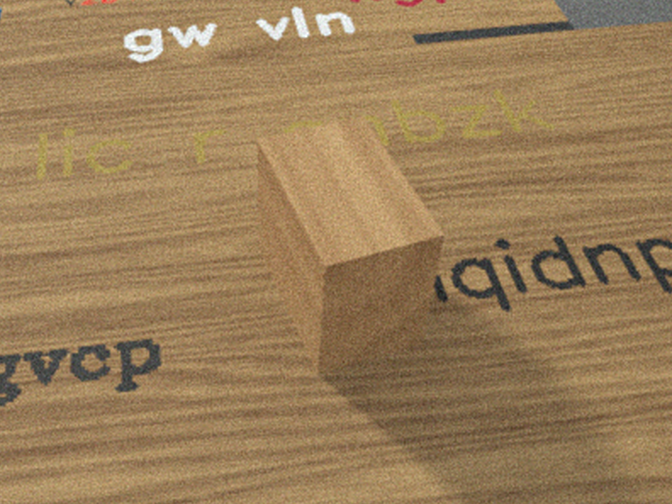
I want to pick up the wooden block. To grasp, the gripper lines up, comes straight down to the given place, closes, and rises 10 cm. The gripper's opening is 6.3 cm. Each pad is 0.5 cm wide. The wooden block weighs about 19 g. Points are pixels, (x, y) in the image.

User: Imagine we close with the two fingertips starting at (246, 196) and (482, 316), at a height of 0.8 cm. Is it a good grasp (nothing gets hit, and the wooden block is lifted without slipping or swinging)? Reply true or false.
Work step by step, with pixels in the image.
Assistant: Way in: clear.
The fingers overlap it by 2.6 cm from their tips.
They meet a corner or a slope.
That's too steep for friction to hold.
Answer: false
